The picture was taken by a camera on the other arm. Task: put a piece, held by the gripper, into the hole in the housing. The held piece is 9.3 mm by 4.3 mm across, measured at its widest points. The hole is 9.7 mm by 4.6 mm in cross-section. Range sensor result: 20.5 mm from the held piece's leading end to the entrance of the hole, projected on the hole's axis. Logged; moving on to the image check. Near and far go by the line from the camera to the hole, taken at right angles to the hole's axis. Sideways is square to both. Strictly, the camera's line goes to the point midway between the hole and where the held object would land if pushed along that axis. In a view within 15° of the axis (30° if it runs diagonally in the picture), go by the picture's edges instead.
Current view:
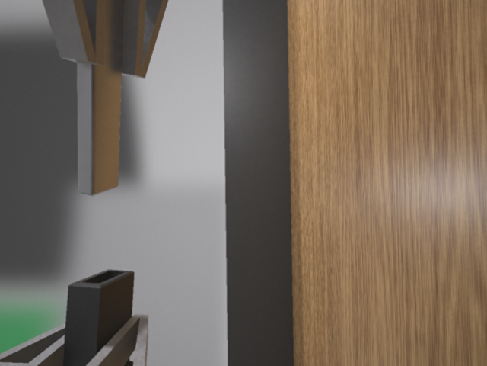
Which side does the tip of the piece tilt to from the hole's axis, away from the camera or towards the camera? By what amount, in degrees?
Away, 19°

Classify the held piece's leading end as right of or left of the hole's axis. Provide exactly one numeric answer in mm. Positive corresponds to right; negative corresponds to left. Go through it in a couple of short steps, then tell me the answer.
Tip at (99, 190), hole at (104, 276)
Gap along the axis ≈ 20.5 mm
Pushed straight in, it lands at (93, 275)
Its miss has a component of 11.1 px left
Scale that way ≈ 4.8 px/mm
Offset = 11.1 / 4.8 = 2.3 mm
Answer: -2.3

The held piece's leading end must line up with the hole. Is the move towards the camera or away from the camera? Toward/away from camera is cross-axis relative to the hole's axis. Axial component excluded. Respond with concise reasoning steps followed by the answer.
Tip at (99, 190), hole at (104, 276)
Gap along the axis ≈ 20.5 mm
Pushed straight in, it lands at (93, 275)
Its miss has a component of 2.3 px away from the camera
Scale that way ≈ 1.11 px/mm
Offset = 2.3 / 1.11 = 2.1 mm
Answer: Towards

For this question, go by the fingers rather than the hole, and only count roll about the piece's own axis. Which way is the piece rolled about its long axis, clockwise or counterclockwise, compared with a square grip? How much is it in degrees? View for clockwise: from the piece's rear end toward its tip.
Counterclockwise, 4°

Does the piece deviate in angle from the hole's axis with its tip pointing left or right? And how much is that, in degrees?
Right, 2°
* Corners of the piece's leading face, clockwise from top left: (80, 193), (105, 185), (116, 187), (92, 195)
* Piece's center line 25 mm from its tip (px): (100, 83)
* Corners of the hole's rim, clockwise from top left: (80, 282), (109, 270), (125, 272), (99, 283)
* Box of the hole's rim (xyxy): [80, 270, 125, 283]
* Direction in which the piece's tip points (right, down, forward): [-0.15, 0.96, 0.24]
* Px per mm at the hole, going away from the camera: 1.1
